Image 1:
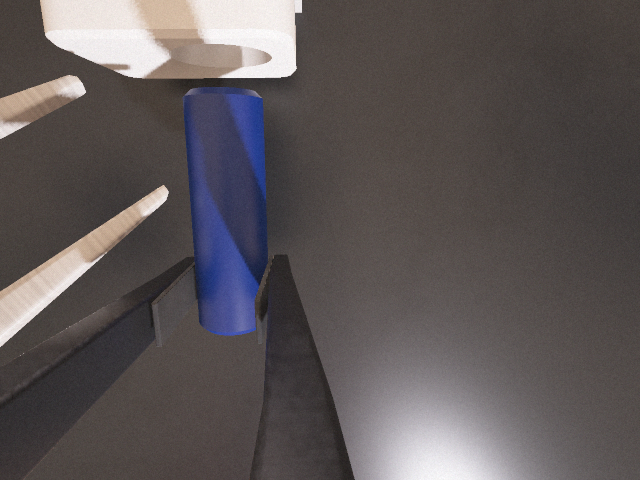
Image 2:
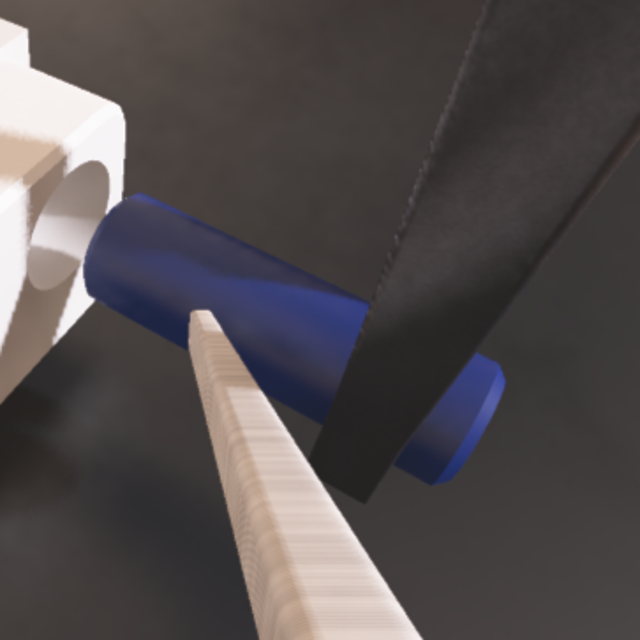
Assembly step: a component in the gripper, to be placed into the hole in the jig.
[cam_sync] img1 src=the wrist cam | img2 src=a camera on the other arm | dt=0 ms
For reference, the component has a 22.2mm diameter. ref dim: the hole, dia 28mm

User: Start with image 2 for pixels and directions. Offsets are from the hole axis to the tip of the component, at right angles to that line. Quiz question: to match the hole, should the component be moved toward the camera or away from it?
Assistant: Away from it
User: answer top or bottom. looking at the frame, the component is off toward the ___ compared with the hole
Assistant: top
